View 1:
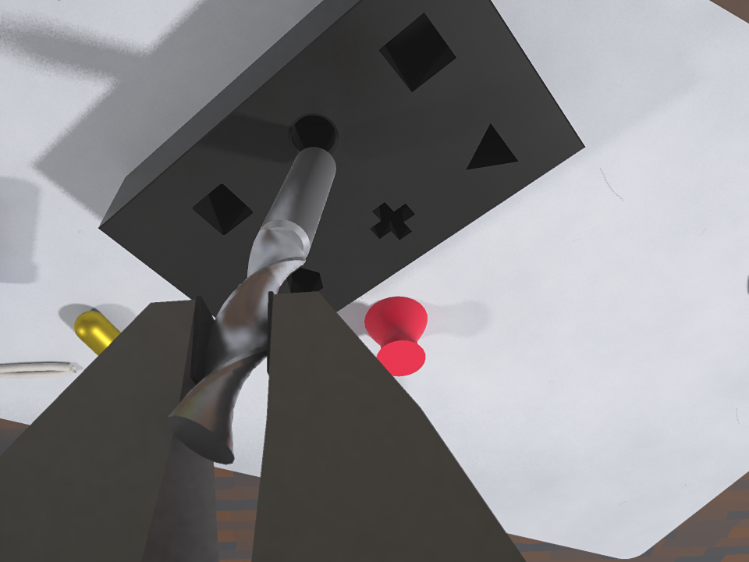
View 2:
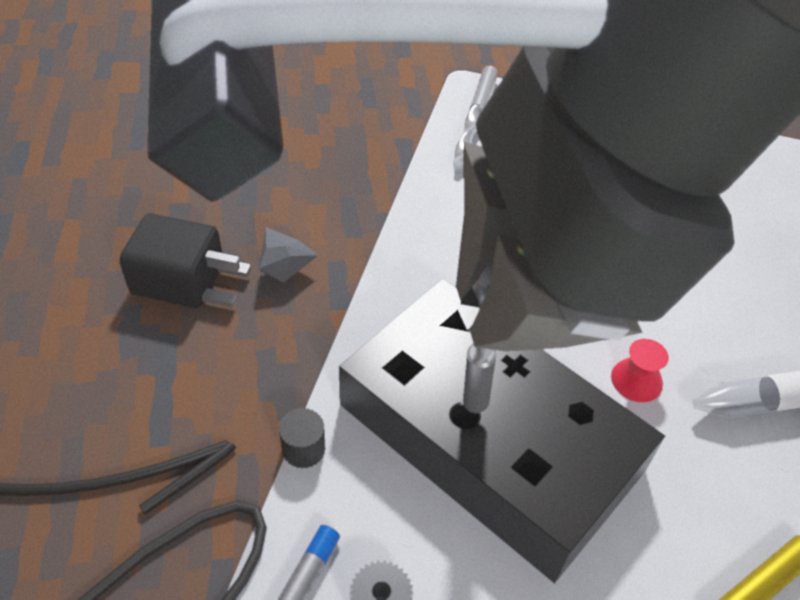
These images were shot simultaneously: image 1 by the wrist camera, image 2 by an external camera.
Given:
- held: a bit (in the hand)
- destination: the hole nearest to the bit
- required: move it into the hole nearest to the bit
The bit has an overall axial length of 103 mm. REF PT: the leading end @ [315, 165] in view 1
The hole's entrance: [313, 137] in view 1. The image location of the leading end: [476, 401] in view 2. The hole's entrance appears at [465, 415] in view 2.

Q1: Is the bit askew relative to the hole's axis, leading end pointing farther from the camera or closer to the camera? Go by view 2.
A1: farther
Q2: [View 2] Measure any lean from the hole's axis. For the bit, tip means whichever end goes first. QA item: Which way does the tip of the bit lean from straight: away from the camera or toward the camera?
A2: The tip leans 9° away from the camera.
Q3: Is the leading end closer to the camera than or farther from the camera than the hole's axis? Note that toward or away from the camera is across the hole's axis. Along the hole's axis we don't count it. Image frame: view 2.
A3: farther
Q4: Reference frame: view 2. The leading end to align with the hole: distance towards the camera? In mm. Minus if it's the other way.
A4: 2.1
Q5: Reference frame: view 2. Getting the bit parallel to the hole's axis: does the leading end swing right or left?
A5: left
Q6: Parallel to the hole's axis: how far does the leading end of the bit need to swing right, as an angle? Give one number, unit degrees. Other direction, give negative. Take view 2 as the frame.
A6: -2
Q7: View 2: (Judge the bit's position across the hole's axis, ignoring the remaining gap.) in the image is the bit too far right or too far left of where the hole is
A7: too far right
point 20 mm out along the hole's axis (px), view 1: [311, 170]
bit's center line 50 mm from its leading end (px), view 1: [278, 254]
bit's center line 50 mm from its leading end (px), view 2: [482, 348]
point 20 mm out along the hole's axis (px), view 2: [469, 390]
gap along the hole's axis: 9.5 mm
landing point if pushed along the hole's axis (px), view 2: [473, 413]
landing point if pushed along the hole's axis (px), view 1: [316, 150]
